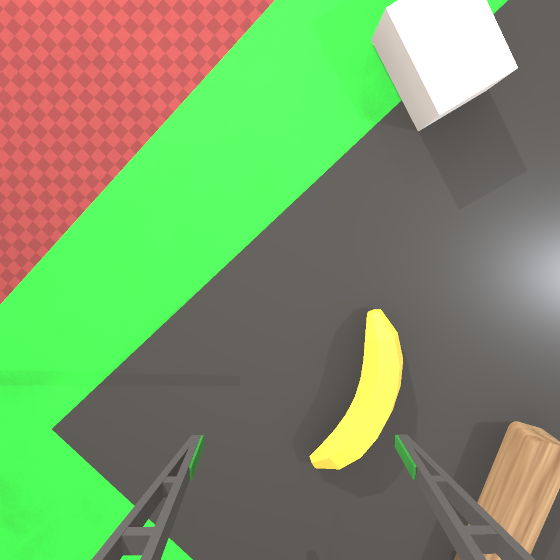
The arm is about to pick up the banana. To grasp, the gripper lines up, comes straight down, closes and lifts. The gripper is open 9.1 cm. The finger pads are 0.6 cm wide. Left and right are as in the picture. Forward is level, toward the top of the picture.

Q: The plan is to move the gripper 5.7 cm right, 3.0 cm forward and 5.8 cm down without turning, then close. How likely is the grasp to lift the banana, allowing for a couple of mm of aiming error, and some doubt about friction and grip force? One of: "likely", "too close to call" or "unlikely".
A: likely

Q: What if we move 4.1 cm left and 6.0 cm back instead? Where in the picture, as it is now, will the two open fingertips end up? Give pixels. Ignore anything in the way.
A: (124, 553) and (307, 552)

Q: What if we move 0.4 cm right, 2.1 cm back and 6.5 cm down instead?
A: (232, 412) and (366, 411)
